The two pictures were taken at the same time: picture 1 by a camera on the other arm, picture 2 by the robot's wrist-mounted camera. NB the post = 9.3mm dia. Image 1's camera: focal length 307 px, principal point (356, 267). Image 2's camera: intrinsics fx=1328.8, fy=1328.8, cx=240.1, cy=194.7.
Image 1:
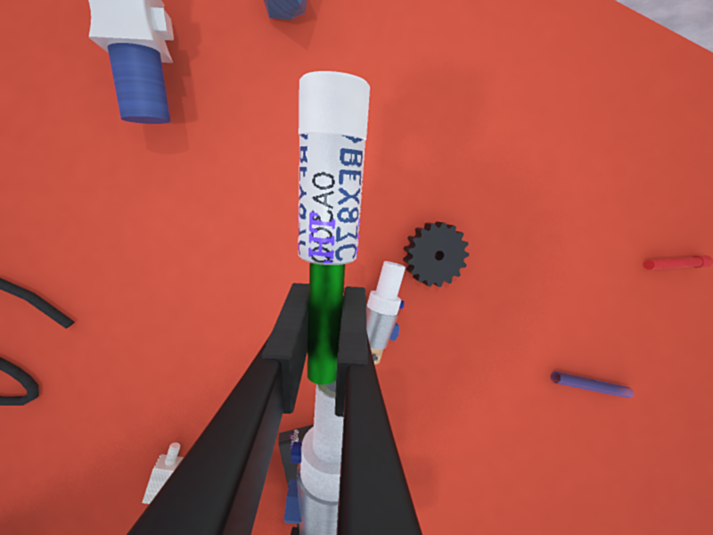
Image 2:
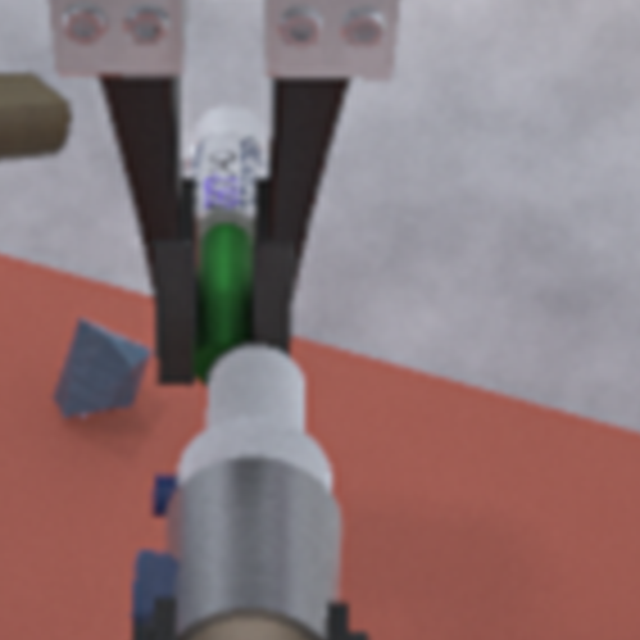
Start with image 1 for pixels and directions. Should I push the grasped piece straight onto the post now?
No. Swing the grasped piece's tail end 3° away from the camera, pivoting on its leading end. Move the grasped piece 0.5 cm left and 0.1 cm toward the camera. Then push it straight on.
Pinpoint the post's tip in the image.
(323, 374)
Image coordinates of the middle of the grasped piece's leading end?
(340, 382)
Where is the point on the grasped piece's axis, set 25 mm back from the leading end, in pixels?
(335, 451)
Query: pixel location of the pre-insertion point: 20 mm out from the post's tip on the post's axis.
(320, 429)
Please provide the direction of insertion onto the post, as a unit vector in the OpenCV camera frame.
[0.07, -0.96, -0.29]
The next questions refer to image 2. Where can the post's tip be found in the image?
(222, 366)
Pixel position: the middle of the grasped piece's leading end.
(256, 385)
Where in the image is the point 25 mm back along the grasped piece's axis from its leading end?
(254, 492)
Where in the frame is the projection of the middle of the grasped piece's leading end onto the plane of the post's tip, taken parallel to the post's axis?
(256, 372)
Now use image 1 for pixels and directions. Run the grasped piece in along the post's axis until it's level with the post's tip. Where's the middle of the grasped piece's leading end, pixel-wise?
(341, 373)
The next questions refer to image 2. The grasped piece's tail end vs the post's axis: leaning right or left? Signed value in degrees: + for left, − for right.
1
